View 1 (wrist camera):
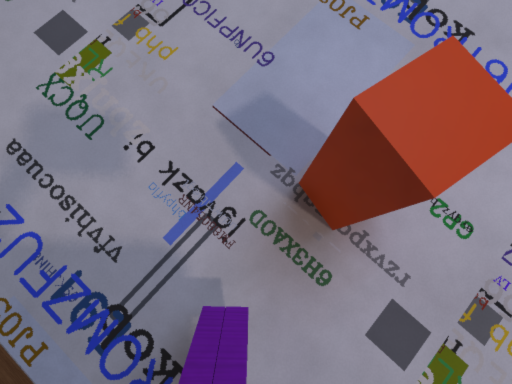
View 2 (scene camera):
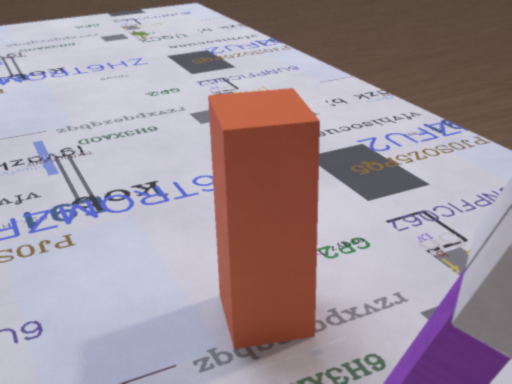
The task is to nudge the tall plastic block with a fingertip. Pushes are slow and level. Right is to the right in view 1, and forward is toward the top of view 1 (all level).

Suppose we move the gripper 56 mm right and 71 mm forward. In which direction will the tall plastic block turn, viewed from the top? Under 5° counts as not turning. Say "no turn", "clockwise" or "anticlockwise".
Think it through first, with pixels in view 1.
The push goes from [225, 323] to [348, 159].
In view 1, it goes mostly up.
The center of mass is at [373, 164]. Projected to the push's height, it's at [355, 177].
The push's line passes left of the center of mass.
Pushing up, left of the center of mass, turns it clockwise.
Answer: clockwise
